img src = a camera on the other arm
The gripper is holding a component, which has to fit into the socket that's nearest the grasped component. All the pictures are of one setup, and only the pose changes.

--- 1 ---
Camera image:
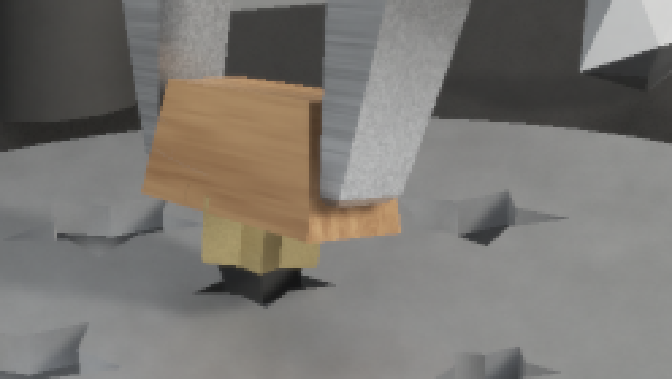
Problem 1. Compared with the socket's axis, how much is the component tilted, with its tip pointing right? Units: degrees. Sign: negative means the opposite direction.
-6.5

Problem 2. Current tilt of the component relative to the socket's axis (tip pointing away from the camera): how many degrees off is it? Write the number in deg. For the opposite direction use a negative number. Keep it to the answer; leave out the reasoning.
-6.4

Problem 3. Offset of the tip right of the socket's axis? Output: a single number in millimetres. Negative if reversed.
-0.6
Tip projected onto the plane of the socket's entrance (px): [259, 286]

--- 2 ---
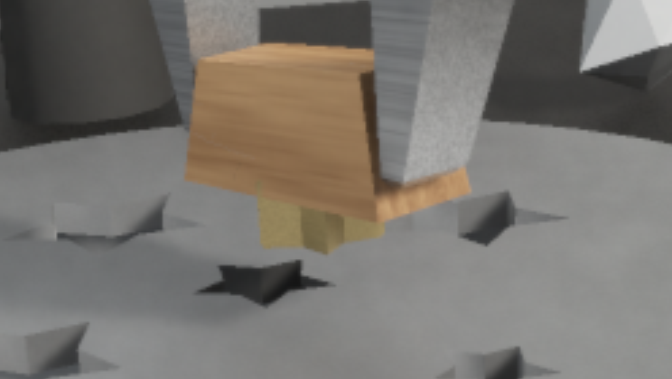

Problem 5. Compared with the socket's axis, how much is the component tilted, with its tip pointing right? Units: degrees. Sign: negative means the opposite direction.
1.5

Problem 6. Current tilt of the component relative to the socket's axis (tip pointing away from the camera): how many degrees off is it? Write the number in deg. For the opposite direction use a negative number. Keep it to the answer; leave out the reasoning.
-1.4

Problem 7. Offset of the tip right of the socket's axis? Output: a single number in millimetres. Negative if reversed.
10.9
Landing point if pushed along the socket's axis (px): [322, 297]

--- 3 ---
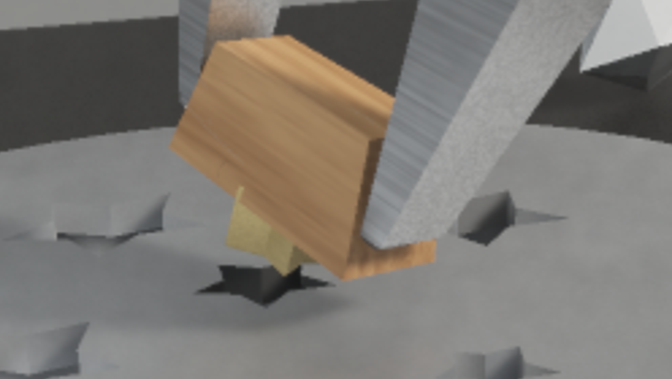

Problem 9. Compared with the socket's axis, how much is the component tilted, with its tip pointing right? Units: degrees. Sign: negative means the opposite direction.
-15.0

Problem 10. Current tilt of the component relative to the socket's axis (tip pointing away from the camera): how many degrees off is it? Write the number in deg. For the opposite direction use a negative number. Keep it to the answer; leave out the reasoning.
9.7

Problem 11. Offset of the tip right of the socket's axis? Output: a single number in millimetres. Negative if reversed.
3.9
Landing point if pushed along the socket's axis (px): [283, 291]

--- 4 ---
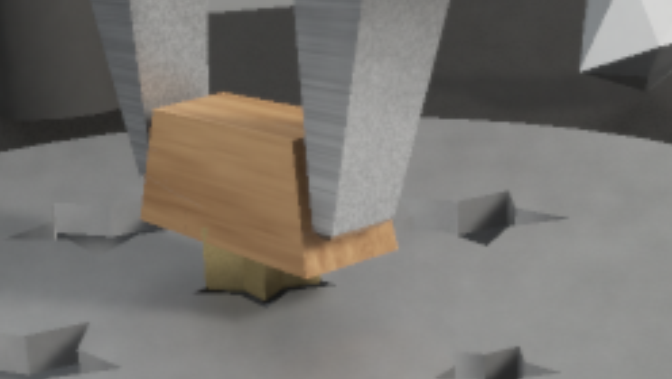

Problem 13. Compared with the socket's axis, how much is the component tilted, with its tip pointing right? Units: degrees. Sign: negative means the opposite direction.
0.0

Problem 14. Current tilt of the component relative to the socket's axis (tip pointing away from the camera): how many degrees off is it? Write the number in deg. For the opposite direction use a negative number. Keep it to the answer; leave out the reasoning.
0.0

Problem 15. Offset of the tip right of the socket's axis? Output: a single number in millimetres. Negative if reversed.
0.0
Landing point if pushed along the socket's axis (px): [262, 281]

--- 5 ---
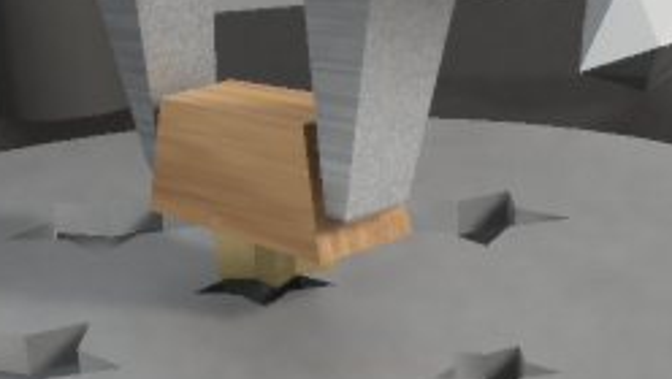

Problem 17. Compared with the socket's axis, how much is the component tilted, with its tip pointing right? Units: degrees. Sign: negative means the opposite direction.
1.2

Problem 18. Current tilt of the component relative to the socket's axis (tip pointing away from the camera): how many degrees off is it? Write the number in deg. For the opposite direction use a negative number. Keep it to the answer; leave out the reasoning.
0.0

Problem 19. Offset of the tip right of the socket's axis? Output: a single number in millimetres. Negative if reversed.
2.4
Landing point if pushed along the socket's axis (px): [275, 282]
